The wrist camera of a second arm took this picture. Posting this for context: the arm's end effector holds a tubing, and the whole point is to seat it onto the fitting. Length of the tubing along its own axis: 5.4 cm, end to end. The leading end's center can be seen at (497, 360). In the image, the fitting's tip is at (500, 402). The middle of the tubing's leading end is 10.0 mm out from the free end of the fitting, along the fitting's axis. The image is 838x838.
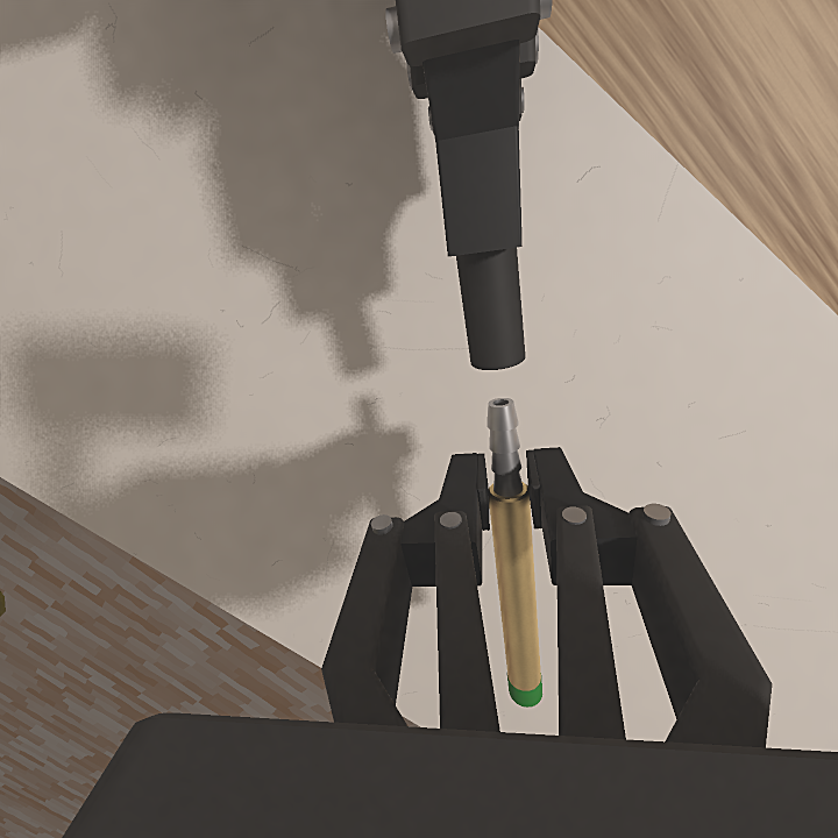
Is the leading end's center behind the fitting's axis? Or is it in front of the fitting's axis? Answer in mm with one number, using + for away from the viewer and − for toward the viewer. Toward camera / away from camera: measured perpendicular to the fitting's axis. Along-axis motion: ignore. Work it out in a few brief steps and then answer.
Leading end at (497, 360), fitting at (500, 402)
Gap along the axis ≈ 10.0 mm
Pushed straight on, it lands at (501, 399)
Its miss has a component of 3.0 px away from the viewer
Scale that way ≈ 1.5 px/mm
Offset = 3.0 / 1.5 = 2.0 mm
Answer: 2.0

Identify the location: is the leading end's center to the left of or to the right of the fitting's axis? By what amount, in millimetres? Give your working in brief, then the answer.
Leading end at (497, 360), fitting at (500, 402)
Gap along the axis ≈ 10.0 mm
Pushed straight on, it lands at (501, 399)
Its miss has a component of 0.6 px to the right
Scale that way ≈ 4.1 px/mm
Offset = 0.6 / 4.1 = 0.1 mm
Answer: 0.1 mm right

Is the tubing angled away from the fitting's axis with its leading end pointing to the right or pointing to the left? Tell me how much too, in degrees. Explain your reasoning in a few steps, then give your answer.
Leading end at (497, 360)
20 mm back along its center line: (488, 275)
If it were straight, that would be at (490, 274)
The difference has a component of 2.0 px to the left
At about 4.59 px/mm, that's 2.0 / 4.59 = 0.4 mm
Its rear end leans asin(0.4 / 20) = 1° that way, so its leading end points to the right
Answer: 1 degree right

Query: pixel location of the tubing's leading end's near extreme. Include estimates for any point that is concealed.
(498, 370)

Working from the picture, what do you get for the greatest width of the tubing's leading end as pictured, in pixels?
55

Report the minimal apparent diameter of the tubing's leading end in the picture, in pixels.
17

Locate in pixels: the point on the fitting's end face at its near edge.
(501, 407)

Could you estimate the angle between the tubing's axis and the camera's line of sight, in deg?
71

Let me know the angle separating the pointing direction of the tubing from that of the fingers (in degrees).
5

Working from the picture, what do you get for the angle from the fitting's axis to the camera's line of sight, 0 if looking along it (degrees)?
68

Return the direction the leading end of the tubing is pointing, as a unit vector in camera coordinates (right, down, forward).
[0.18, 0.89, 0.42]

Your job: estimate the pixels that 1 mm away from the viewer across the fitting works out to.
1.5
